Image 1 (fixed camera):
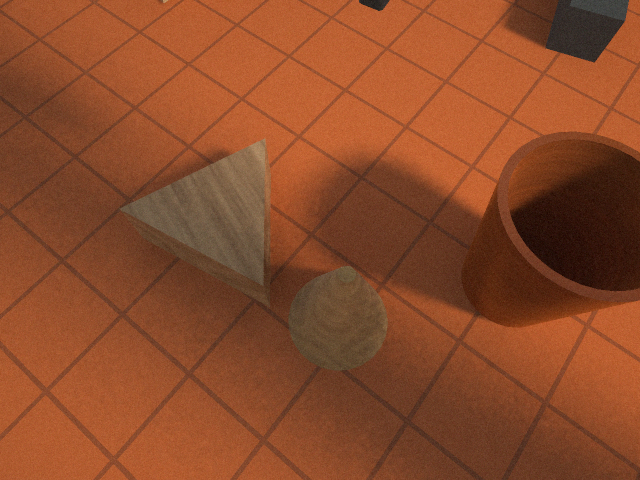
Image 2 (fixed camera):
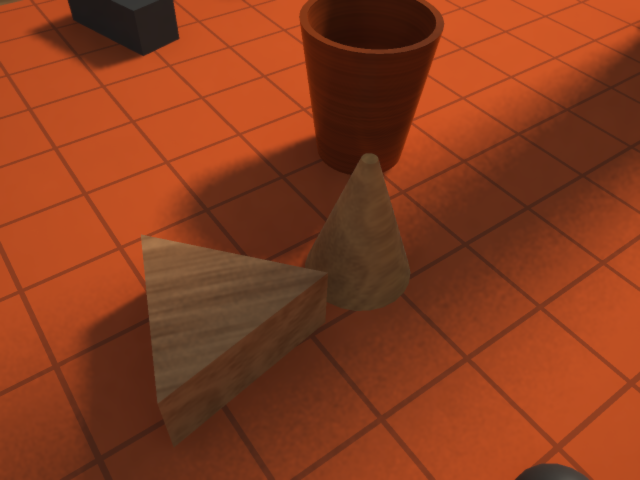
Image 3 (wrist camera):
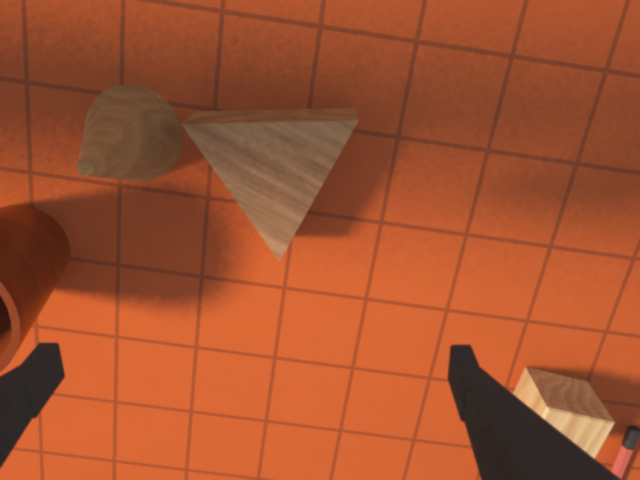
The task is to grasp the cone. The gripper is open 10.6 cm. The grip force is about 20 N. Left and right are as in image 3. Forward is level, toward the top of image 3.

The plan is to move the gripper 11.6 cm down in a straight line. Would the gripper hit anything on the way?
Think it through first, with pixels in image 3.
Path of the gripper's tip: (254, 360) to (284, 217)
Height above the table: 13.8 cm to 2.2 cm
Nothing is in the way.
Answer: No.
